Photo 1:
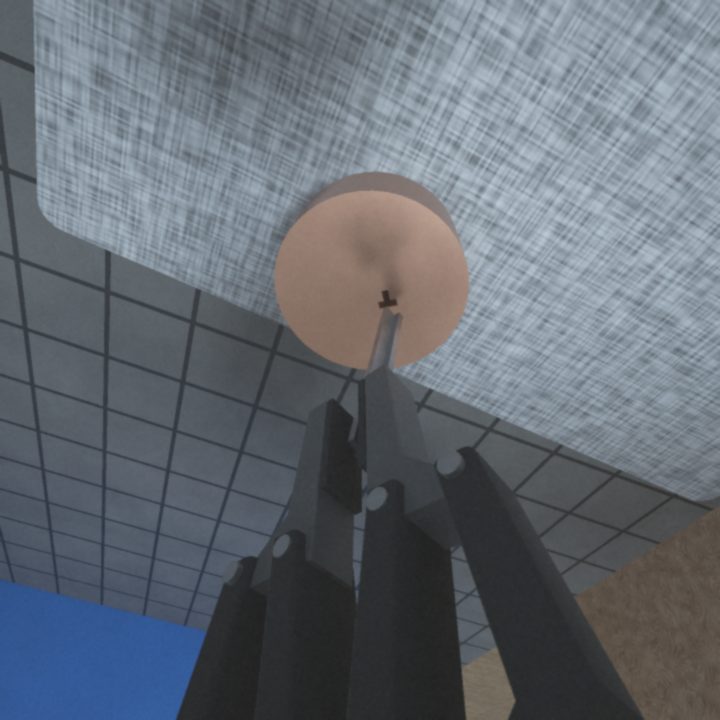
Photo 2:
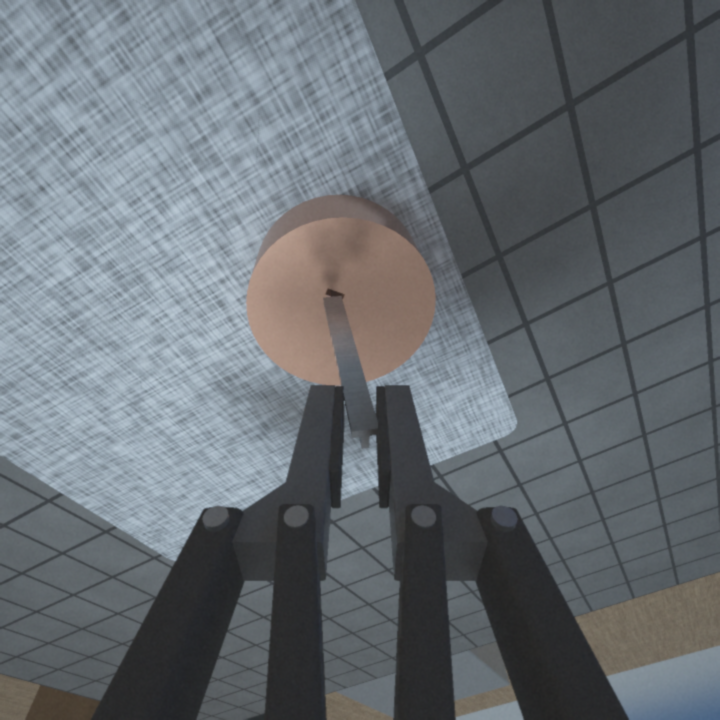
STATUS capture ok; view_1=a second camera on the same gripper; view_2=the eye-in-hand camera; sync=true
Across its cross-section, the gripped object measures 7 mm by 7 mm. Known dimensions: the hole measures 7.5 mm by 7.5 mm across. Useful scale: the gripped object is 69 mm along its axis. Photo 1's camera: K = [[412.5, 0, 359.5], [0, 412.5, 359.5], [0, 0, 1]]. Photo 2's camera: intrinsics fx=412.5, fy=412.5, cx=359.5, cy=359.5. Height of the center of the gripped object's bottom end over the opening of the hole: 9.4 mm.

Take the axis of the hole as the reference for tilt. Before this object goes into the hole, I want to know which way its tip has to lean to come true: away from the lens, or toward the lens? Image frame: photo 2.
Away from the lens

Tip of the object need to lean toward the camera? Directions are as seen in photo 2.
No

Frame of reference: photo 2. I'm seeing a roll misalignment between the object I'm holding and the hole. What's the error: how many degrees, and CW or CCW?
24° CCW

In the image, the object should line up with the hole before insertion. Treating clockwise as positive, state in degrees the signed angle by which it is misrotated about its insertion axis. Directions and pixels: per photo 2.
-24°

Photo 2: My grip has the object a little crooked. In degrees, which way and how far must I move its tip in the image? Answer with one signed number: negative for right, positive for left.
-5°

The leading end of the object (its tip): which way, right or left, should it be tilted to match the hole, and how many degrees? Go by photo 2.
Right, 5°

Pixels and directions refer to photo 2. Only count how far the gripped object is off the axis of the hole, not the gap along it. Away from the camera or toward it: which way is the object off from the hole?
toward

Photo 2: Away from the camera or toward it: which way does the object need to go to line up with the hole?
away
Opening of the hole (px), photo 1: (386, 298)
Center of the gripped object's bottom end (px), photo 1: (390, 314)
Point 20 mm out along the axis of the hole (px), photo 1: (384, 323)
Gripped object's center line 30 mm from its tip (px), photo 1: (379, 359)
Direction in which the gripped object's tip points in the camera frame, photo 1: [0.18, -0.59, 0.78]
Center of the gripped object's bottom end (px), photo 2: (332, 304)
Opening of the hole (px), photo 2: (333, 299)
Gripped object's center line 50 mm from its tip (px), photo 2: (353, 390)
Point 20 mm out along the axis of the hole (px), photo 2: (334, 324)
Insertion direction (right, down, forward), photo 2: [-0.09, -0.58, 0.81]
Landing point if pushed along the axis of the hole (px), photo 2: (331, 293)
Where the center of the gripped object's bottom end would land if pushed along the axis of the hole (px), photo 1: (391, 303)

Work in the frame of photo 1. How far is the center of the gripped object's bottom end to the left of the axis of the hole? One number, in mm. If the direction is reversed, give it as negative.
-1.9

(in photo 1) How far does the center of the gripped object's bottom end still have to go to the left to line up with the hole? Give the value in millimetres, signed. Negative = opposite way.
1.9

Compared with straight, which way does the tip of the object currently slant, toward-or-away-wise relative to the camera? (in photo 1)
Toward the camera

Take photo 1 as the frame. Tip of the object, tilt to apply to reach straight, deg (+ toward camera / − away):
-2°
